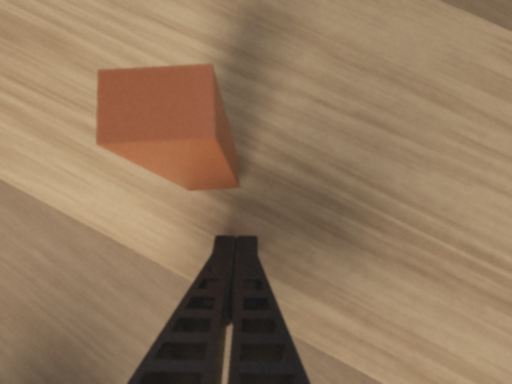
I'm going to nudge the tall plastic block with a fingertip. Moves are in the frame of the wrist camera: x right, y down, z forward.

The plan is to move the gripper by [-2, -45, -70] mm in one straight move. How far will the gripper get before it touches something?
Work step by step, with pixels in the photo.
Path of the gripper's tip: [237, 245] to [205, 116]
Height above the table: 7 mm to 82 mm
After 58 mm, a finger hits the tall plastic block at [187, 158].
Answer: About 58 mm

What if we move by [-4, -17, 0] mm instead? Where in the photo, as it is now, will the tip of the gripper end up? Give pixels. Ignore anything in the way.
[229, 213]
